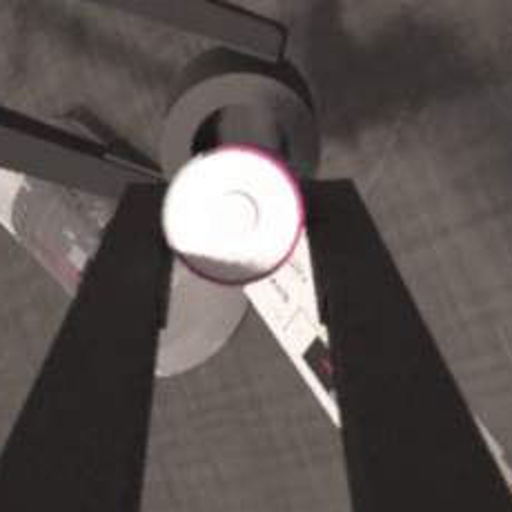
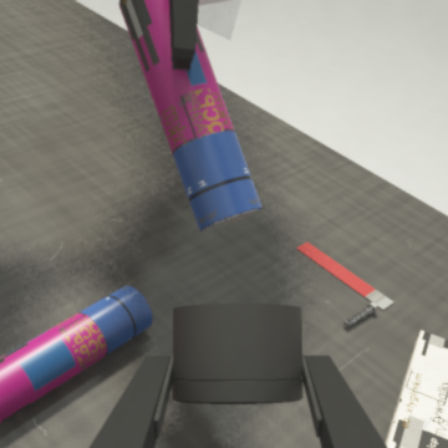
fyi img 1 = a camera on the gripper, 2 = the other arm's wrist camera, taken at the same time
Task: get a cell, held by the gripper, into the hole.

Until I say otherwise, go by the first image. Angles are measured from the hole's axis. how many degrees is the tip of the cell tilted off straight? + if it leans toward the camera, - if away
-21°
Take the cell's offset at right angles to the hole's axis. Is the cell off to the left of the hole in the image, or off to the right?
It's off to the right.
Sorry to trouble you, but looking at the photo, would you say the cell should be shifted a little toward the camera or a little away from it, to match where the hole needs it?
away
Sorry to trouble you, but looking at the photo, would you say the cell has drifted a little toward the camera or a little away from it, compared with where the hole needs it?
toward
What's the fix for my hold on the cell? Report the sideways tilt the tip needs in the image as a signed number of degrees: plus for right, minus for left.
-2°
